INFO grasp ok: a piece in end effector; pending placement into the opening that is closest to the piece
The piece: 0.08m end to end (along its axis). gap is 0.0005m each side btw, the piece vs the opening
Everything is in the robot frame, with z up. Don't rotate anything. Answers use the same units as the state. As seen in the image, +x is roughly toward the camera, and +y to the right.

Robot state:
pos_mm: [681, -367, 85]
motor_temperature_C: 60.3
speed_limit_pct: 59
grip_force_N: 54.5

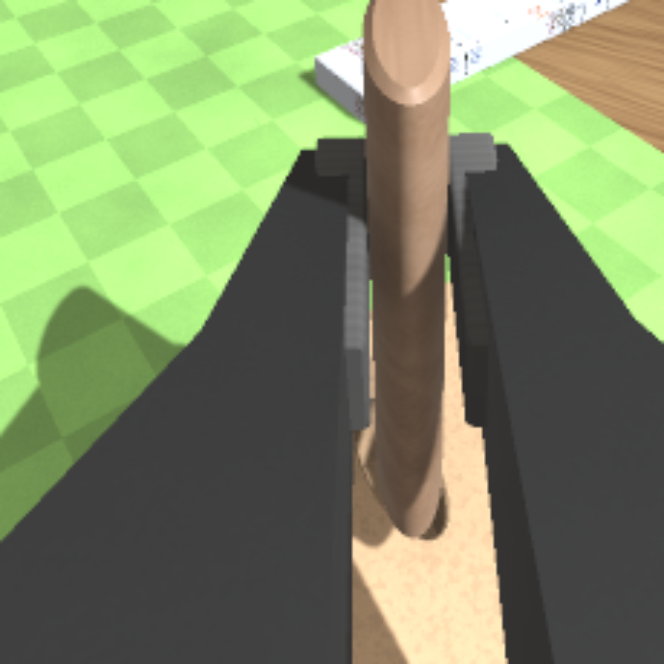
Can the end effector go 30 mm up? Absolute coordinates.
[681, -367, 115]

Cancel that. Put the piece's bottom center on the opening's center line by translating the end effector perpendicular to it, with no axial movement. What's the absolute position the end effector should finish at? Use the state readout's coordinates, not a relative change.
[676, -369, 85]
